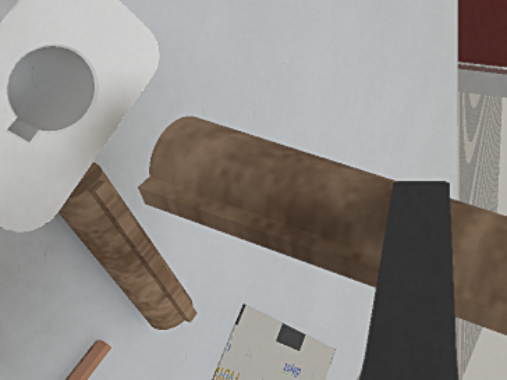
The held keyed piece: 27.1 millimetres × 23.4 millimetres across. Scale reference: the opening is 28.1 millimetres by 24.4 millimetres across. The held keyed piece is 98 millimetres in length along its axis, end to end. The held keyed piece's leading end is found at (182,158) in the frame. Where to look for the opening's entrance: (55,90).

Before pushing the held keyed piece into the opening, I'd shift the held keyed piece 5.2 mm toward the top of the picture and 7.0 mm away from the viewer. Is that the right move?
Not yet. That move goes the wrong way. Swing the held keyed piece's back end 7 degrees toward the viewer, pivoting on its leading end. Turn it 25 degrees anticlockwise, as seen from its back end. Shift the held keyed piece 5.2 mm toward the top of the picture and 7.0 mm toward the viewer. Then push it straight in.
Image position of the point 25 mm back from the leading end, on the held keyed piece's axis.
(263,185)
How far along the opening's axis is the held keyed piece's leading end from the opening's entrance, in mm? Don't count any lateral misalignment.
44.3 mm
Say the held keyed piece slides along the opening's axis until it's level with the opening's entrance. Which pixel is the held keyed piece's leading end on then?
(70,115)
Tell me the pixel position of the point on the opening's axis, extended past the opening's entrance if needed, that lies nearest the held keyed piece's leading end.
(171,132)
